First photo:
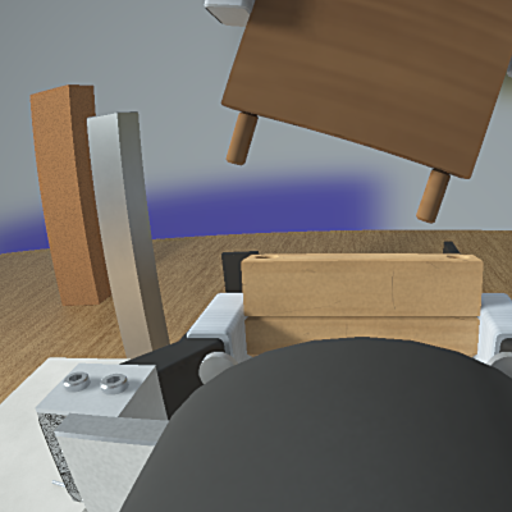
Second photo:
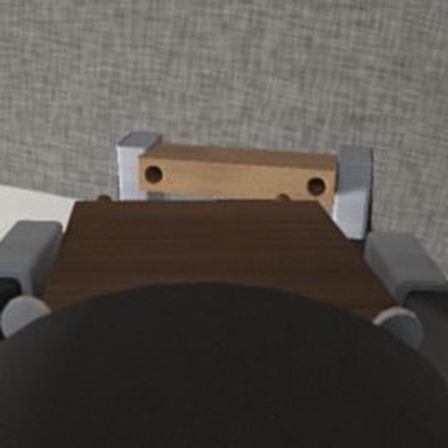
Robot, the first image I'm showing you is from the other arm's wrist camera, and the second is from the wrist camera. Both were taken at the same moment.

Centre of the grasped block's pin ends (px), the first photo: (328, 190)
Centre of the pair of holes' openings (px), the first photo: (362, 255)
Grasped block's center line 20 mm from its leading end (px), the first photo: (355, 107)
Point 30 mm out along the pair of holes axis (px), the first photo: (362, 128)
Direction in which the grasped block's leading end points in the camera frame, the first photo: [-0.30, 0.90, 0.30]
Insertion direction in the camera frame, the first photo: [0.00, 0.96, 0.27]
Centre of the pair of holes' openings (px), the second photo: (233, 180)
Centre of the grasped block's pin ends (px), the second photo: (193, 201)
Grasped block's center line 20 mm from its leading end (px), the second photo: (199, 229)
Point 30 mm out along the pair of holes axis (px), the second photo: (210, 209)
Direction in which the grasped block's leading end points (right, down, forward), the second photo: [-0.11, -0.41, 0.90]
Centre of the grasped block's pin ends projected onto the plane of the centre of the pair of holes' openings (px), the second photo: (206, 187)
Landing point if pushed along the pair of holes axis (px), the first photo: (329, 257)
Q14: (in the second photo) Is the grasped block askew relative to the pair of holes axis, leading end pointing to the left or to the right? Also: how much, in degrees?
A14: 17.6° left
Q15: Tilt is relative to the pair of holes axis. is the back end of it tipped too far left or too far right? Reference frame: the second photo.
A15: right
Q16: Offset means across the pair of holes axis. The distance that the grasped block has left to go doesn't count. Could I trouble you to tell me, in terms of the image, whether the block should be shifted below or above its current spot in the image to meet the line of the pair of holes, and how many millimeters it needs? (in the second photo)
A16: Above, 2.4 mm
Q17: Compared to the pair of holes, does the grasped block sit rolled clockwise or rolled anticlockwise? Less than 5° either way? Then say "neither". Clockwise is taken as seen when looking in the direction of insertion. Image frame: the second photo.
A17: neither
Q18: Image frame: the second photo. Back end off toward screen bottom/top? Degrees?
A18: Toward screen bottom, 3.5°
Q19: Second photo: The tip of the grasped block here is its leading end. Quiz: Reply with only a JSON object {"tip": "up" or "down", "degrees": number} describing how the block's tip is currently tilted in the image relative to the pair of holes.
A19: {"tip": "up", "degrees": 3.5}
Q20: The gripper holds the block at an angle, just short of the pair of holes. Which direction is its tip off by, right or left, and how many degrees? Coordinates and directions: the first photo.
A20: Left, 17.5 degrees
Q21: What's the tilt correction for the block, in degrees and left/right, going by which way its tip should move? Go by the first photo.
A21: 17.5° right
